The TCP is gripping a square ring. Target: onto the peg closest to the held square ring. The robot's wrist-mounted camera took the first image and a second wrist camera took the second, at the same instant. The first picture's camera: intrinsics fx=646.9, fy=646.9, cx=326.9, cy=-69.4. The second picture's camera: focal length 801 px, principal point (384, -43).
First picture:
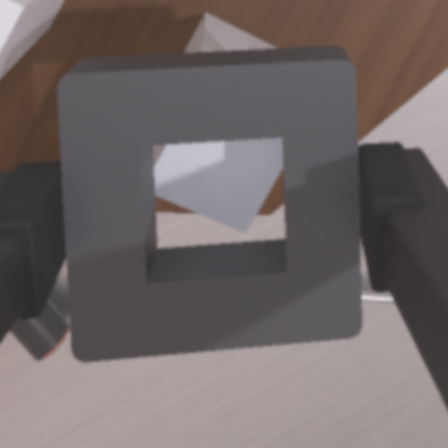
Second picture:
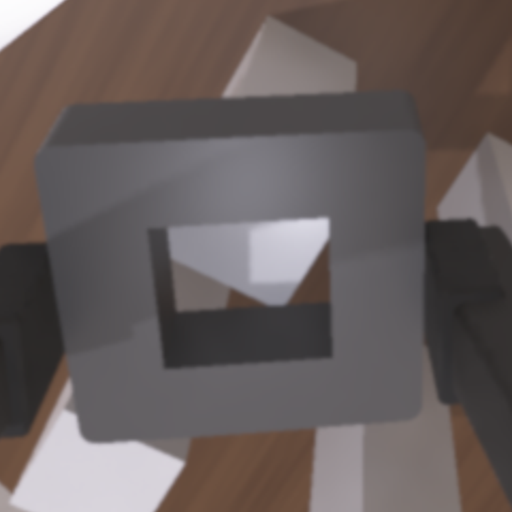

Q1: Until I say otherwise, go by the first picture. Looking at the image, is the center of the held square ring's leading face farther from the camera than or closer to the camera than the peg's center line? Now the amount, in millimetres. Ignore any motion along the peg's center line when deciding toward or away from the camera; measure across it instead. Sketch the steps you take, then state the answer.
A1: The first picture: leading end at (219, 181), peg at (222, 162)
The second picture: leading end at (250, 242), peg at (252, 227)
Let g be the gap along the axis, d the offset away from the first picture's camera, and s the offset to the right in the first picture
s ≈ -0.4 mm
In the first picture it looks 3.0 mm out along the axis: 0.45 g + 0.89 d = 3.0
In the second picture it looks 2.0 mm out along the axis: 0.56 g - 0.81 d + 0.18 s = 2.0
Solving: g = 5.0 mm, d = 0.9 mm
Final answer: 0.9 mm farther
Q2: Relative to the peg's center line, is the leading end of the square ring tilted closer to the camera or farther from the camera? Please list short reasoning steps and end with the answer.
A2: Leading end at (219, 181)
10 mm back along its center line: (214, 210)
If it were straight, that would be at (219, 214)
The difference has a component of 4.3 px closer to the camera
At about 6.11 px/mm, that's 4.3 / 6.11 = 0.7 mm
Its back end leans asin(0.7 / 10) = 4° that way, so its leading end points farther from the camera
Final answer: Farther
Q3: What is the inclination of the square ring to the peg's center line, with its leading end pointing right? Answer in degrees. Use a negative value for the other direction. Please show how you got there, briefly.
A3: Leading end at (219, 181)
10 mm back along its center line: (214, 210)
If it were straight, that would be at (219, 214)
The difference has a component of 4.6 px left
At about 6.62 px/mm, that's 4.6 / 6.62 = 0.7 mm
Its back end leans asin(0.7 / 10) = 4° that way, so its leading end points right
Final answer: +4
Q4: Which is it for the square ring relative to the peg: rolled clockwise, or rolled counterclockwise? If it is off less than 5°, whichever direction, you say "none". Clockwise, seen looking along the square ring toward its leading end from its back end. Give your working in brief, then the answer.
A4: Across its leading end, its midline runs from (83, 190) to (351, 172)
Matched to the peg, that would run from (99, 122) to (335, 238)
So it's rolled about 31° counterclockwise
Final answer: Counterclockwise
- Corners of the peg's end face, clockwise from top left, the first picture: (198, 88), (300, 136), (245, 233), (141, 189)
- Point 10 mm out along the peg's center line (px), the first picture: (222, 192)
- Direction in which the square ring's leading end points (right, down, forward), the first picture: [-0.09, -0.06, 0.99]
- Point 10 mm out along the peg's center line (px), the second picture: (241, 271)
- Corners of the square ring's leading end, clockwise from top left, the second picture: (57, 103), (415, 87), (413, 360), (100, 382)
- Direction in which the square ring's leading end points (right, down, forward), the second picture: [-0.08, -0.32, 0.94]
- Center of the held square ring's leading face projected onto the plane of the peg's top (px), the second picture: (255, 221)
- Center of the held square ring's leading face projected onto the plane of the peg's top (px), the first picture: (219, 167)
